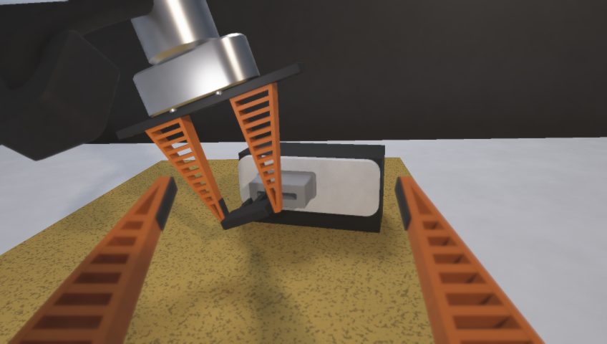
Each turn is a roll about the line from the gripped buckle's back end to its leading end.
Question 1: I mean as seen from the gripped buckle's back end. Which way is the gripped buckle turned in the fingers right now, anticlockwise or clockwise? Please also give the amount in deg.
3.1° anticlockwise
